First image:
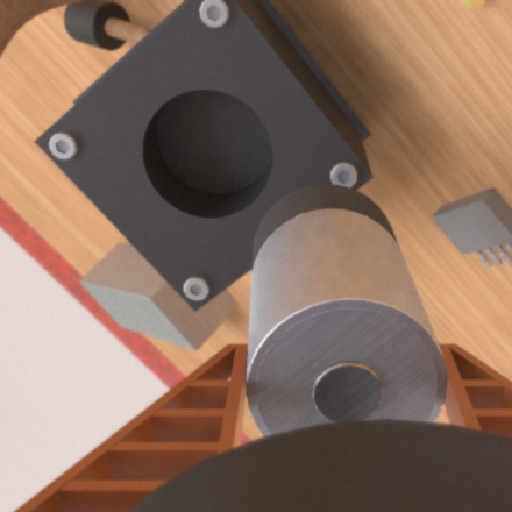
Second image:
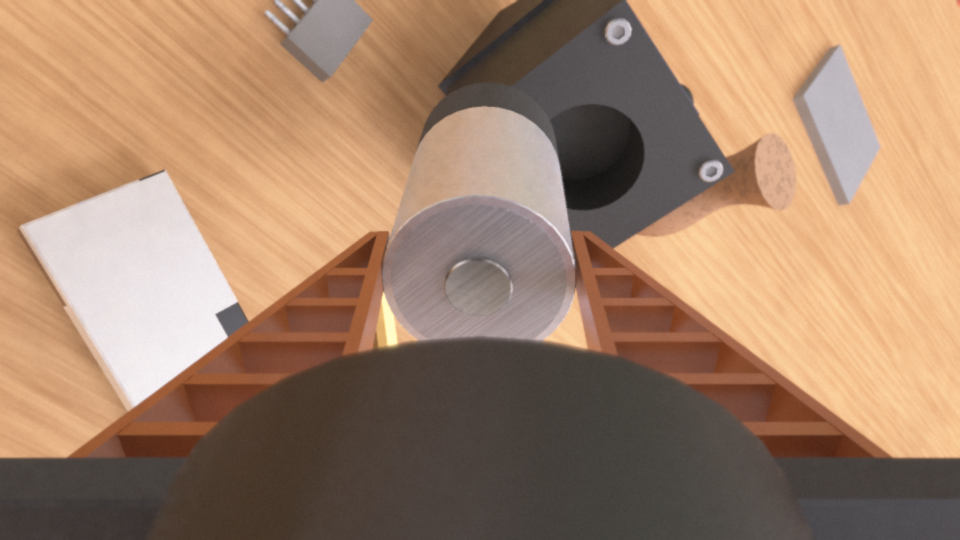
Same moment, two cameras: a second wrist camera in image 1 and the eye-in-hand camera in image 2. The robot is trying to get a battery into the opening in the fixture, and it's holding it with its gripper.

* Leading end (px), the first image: (324, 252)
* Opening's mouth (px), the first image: (207, 156)
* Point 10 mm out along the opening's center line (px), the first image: (203, 166)
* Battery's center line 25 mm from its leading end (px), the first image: (331, 297)
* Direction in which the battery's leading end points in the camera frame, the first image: [-0.04, -0.44, 0.90]
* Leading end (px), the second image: (488, 148)
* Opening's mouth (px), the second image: (587, 159)
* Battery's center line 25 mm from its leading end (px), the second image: (484, 192)
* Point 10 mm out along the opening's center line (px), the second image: (591, 173)
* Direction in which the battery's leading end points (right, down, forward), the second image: [0.04, -0.53, 0.85]
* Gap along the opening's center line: 2.89 cm
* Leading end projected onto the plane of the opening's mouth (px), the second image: (487, 109)
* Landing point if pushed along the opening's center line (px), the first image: (321, 212)
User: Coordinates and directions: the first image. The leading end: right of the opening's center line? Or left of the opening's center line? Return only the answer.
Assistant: Right
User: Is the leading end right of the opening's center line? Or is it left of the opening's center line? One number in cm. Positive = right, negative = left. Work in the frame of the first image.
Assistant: 3.14
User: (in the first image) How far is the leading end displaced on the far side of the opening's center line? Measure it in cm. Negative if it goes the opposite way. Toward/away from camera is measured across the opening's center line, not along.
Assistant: 1.02
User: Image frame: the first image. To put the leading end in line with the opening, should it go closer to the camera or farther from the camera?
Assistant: Closer
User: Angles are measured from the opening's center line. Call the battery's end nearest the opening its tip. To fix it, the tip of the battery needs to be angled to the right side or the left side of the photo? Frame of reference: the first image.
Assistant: It needs to be angled to the right side.
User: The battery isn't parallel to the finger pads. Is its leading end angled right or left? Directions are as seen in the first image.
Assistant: Left
